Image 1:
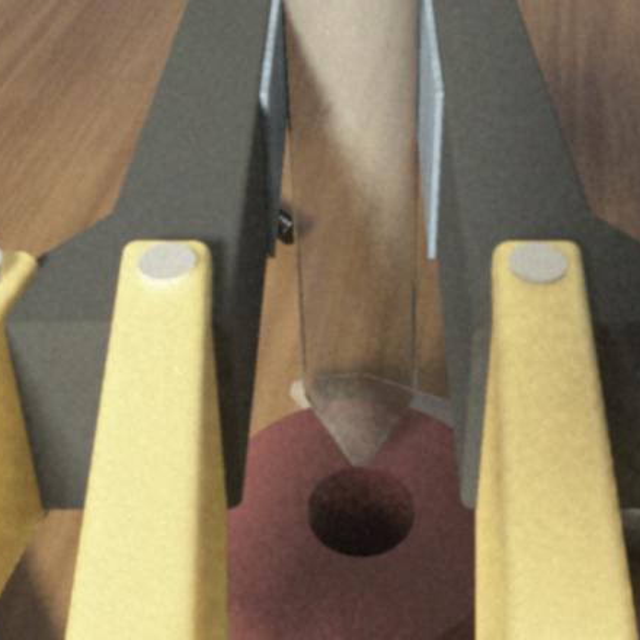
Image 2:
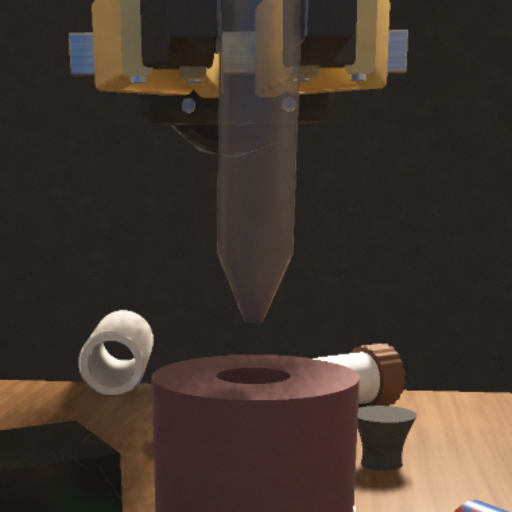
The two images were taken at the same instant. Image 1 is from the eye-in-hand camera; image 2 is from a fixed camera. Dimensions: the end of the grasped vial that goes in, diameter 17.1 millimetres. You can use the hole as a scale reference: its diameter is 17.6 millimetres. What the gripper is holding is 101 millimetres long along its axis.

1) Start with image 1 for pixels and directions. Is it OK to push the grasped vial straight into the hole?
Yes. It's lined up and straight, so guide it straight in.
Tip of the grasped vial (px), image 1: (361, 455)
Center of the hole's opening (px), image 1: (360, 510)
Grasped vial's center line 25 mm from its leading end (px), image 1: (358, 332)
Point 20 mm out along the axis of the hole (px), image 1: (360, 422)
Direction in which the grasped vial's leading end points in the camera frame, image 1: [0.02, 0.87, 0.49]
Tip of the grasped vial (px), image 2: (253, 321)
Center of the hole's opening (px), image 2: (253, 375)
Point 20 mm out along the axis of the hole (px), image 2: (254, 289)
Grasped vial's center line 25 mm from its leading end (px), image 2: (256, 209)
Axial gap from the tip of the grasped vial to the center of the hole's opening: 12.7 mm
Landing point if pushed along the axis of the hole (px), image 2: (253, 375)
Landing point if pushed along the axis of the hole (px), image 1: (361, 510)
